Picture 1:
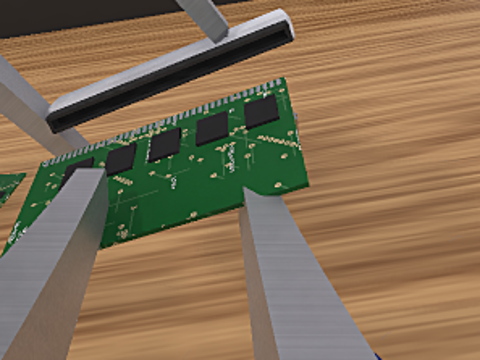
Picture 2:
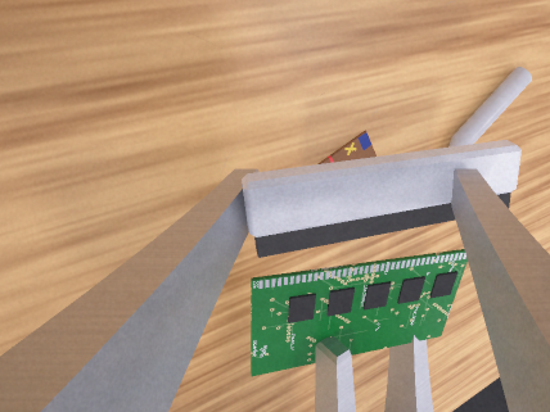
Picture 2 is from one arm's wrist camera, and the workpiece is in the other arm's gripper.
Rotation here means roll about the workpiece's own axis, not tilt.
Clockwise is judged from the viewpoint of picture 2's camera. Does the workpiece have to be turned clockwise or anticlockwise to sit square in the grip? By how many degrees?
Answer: Anticlockwise, 22 deg

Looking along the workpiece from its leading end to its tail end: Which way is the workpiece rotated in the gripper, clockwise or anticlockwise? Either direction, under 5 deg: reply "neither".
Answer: Clockwise

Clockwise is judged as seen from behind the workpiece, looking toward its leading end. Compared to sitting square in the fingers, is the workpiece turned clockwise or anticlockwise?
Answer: Anticlockwise
